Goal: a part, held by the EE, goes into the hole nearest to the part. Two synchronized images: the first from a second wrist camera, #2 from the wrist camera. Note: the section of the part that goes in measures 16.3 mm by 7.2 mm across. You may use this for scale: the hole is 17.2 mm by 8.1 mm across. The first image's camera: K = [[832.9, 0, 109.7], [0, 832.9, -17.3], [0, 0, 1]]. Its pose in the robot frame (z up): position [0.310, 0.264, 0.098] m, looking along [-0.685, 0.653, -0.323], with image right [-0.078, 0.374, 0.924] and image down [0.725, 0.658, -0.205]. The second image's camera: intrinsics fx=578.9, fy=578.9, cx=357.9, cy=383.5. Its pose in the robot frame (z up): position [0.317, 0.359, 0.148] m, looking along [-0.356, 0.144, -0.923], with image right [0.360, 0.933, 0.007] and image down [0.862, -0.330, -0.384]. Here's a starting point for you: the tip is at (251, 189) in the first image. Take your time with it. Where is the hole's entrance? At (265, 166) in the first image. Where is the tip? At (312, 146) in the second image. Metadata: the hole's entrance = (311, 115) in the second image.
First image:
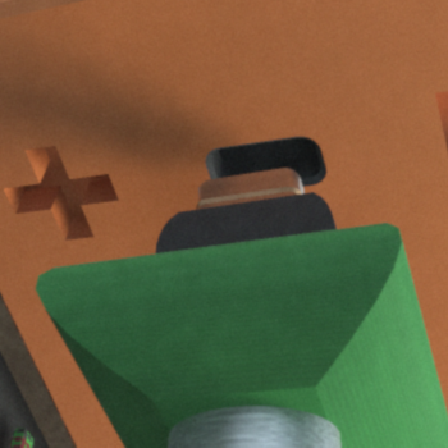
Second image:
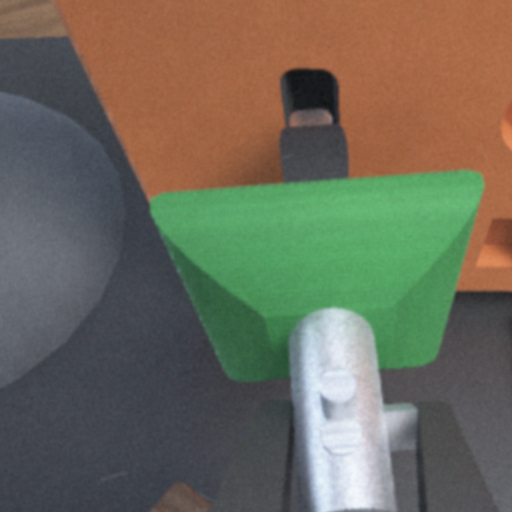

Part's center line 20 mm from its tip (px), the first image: (251, 294)
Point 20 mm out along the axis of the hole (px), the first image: (258, 254)
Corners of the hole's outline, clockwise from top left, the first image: (207, 154), (312, 139), (323, 179), (220, 192)
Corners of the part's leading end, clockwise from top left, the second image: (289, 111), (329, 108), (333, 177), (297, 179)
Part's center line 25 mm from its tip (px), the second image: (323, 260)
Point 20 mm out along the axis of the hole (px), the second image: (307, 205)
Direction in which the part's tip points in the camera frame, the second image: [-0.10, -0.90, 0.41]
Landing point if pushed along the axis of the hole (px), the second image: (313, 125)
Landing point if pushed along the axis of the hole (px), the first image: (253, 169)
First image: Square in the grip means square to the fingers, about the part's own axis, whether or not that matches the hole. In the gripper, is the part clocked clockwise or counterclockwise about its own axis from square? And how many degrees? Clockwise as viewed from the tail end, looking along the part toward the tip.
0 degrees
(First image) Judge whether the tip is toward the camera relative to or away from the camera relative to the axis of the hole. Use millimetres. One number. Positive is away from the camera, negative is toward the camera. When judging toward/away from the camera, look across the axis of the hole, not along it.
1
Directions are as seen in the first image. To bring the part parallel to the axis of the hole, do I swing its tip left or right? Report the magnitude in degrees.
Right, 4 degrees
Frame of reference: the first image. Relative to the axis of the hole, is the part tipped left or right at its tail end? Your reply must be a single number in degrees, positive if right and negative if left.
4
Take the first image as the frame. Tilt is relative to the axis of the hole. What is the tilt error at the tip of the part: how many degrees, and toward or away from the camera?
5° toward the camera
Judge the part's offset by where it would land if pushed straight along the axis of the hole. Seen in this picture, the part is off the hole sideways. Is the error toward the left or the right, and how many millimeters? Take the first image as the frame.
Toward the left, 2 mm
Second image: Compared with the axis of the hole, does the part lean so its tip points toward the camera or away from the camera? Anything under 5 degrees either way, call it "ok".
ok
